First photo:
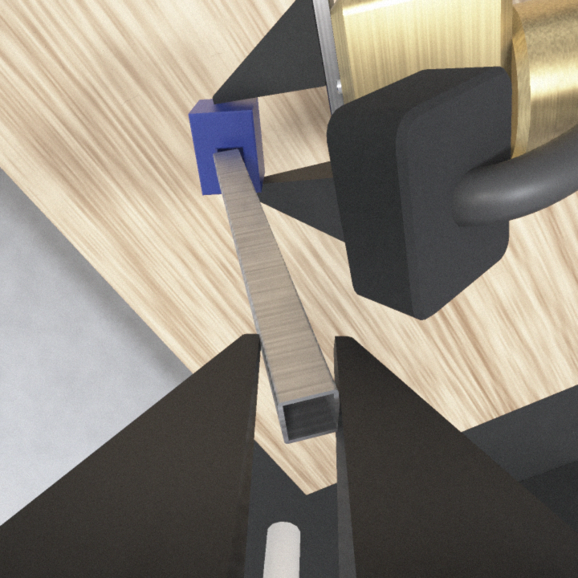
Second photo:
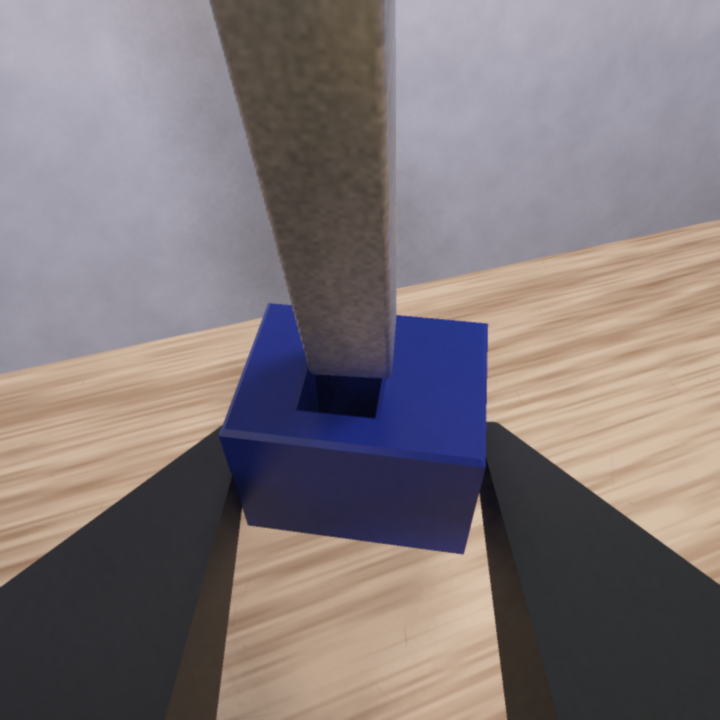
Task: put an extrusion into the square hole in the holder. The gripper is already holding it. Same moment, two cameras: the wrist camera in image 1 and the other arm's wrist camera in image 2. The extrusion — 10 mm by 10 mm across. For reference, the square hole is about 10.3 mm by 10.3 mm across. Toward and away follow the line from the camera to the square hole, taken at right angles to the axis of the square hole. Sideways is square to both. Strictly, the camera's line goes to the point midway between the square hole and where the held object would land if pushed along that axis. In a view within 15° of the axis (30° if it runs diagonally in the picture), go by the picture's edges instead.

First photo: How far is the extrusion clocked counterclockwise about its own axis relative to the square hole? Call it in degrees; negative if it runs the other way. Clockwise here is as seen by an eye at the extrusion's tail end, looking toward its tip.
3
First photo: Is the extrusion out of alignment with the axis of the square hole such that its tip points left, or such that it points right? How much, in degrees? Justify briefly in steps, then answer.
Tip at [228, 163]
50 mm back along its center line: [245, 216]
If it were straight, that would be at [205, 219]
The difference has a component of 35.1 px right
At about 3.38 px/mm, that's 35.1 / 3.38 = 10.4 mm
Its tail end leans asin(10.4 / 50) = 12° that way, so its tip points left
Answer: left, 12 deg
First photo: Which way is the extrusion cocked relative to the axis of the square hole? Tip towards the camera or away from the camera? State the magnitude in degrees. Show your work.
Tip at [228, 163]
50 mm back along its center line: [245, 216]
If it were straight, that would be at [205, 219]
The difference has a component of 16.4 px towards the camera
At about 2.99 px/mm, that's 16.4 / 2.99 = 5.5 mm
Its tail end leans asin(5.5 / 50) = 6° that way, so its tip points away from the camera
Answer: away, 6 deg
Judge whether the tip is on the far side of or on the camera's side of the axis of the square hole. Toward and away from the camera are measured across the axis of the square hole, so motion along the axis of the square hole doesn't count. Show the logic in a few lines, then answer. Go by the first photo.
The first photo: tip at [228, 163], square hole at [231, 161]
The second photo: tip at [353, 340], square hole at [342, 380]
Let g be the gap along the axis, d the offset away from the first photo's camera, and s the offset to the right in the first photo
s ≈ -0.9 mm
In the first photo it looks 1.3 mm out along the axis: 0.35 g + 0.94 d + 0.01 s = 1.3
In the second photo it looks 4.9 mm out along the axis: 0.65 g + 0.5 d - 0.58 s = 4.9
Solving: g = 7.9 mm, d = -1.6 mm
Answer: camera's side
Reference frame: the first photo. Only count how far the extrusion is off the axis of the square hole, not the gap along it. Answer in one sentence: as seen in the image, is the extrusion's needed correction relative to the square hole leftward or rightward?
Its needed correction is rightward.
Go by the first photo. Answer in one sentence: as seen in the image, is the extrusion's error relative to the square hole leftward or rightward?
Its error is leftward.
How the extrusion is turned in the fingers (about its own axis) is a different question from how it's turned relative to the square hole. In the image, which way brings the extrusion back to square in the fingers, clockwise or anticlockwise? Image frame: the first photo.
clockwise
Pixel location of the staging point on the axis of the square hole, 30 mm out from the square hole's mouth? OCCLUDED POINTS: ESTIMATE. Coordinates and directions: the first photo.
[220, 190]
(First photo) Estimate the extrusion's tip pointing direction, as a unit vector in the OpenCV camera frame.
[-0.21, -0.53, 0.82]
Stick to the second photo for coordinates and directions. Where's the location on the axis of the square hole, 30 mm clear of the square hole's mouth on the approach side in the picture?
[329, 179]
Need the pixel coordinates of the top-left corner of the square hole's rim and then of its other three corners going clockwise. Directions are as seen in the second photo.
[312, 348], [385, 356], [375, 415], [295, 406]
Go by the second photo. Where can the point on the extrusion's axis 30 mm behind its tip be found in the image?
[330, 150]
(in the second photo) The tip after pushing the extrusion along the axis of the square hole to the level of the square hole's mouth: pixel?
[355, 381]
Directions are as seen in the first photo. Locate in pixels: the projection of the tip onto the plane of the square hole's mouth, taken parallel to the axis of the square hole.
[230, 157]
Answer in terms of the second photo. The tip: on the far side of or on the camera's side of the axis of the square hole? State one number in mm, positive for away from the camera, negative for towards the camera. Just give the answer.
-0.3
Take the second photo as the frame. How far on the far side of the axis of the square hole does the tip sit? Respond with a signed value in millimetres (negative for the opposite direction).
-0.3
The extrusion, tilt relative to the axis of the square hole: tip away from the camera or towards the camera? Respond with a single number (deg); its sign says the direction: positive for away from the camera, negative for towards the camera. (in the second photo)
13
